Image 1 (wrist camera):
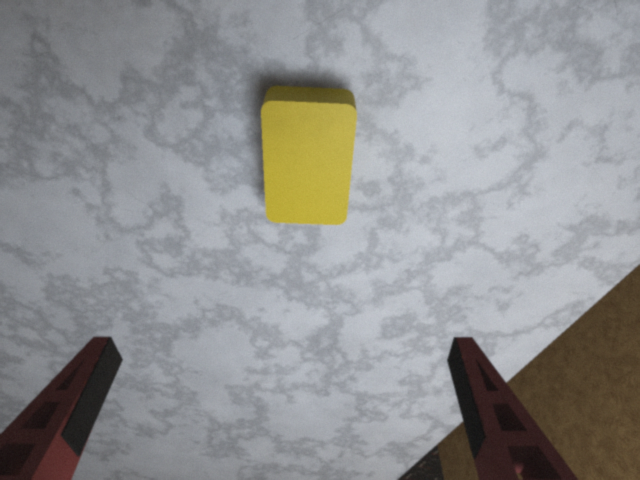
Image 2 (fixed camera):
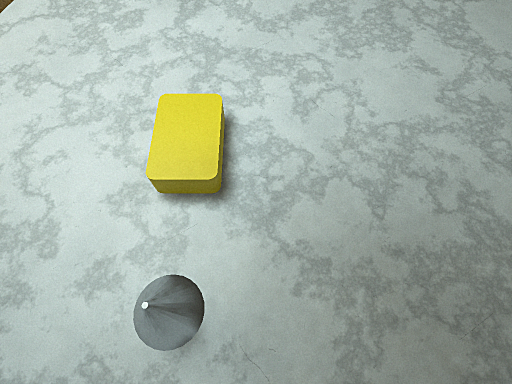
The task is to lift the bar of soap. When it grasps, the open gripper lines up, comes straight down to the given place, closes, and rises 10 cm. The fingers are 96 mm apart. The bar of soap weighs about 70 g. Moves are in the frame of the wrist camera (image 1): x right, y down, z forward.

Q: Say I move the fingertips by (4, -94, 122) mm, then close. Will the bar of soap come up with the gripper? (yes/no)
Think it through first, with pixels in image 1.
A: Open fingertips: (226, 131) and (392, 130)
Their height above the table: 5 mm
Way in: clear.
The fingers overlap it by 17 mm from their tips.
Width at the pads: 50 mm
Once gripped, the pads press on it head-on.
Weight: about 70 g
Center of mass: (308, 159), 15 mm horizontally from the middle of where it's gripped
The pads can hold that.
Answer: yes

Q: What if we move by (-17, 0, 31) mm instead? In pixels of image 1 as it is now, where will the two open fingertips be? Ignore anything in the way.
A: (112, 326) and (377, 326)

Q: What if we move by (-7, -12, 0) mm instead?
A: (94, 306) and (427, 306)

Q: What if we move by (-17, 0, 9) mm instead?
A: (75, 342) and (384, 342)

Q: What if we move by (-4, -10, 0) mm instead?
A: (102, 313) and (435, 313)

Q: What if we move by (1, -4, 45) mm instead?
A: (175, 309) and (418, 309)

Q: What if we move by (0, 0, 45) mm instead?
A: (172, 318) and (414, 319)

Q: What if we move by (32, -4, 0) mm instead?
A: (229, 335) and (563, 336)

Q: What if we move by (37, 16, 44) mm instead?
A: (265, 359) and (510, 359)
